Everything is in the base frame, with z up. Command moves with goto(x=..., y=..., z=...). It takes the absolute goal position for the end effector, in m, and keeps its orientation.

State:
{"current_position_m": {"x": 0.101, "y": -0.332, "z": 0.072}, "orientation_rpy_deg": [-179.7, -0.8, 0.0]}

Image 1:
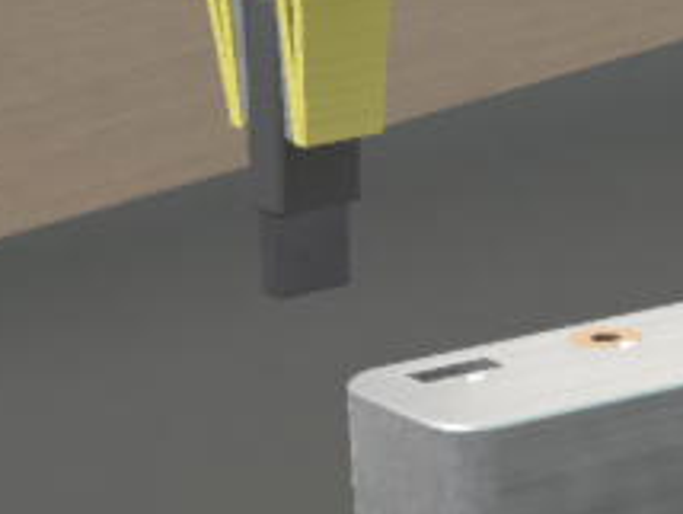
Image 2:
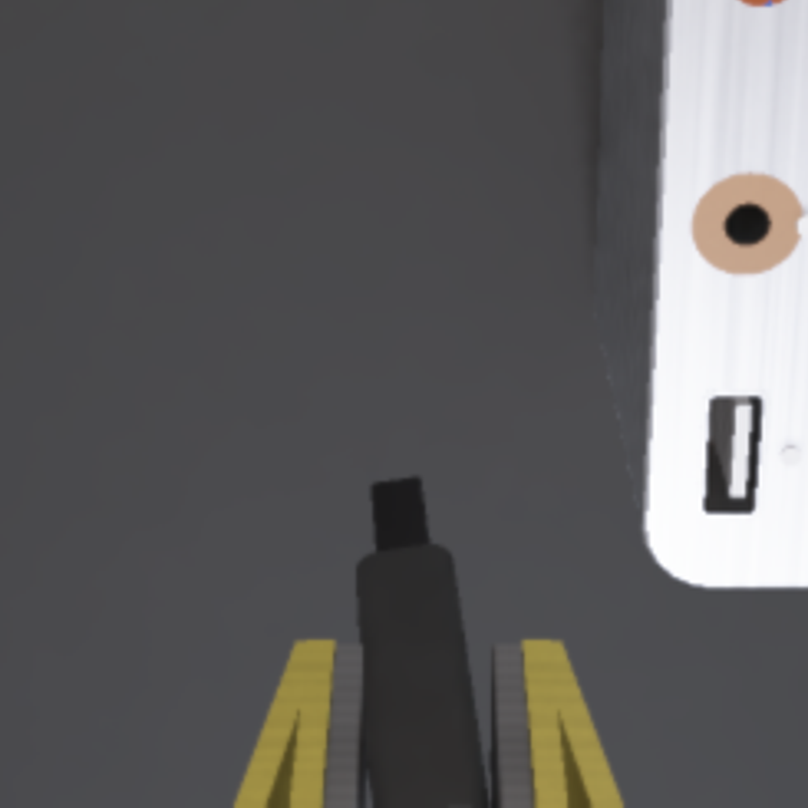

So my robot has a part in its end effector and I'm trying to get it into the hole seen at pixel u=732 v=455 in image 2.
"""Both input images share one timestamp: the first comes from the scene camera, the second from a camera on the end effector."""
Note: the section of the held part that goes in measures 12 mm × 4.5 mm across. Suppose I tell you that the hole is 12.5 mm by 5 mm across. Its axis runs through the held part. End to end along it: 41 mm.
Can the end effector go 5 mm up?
goto(x=0.101, y=-0.332, z=0.077)
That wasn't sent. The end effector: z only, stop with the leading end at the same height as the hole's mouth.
goto(x=0.101, y=-0.332, z=0.066)
